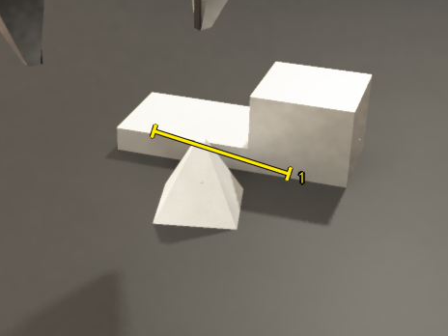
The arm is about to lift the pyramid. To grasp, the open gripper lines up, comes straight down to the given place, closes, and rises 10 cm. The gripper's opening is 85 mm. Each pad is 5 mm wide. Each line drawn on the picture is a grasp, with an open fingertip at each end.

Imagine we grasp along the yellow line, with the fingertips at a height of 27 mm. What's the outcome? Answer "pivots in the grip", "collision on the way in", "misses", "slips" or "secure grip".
misses
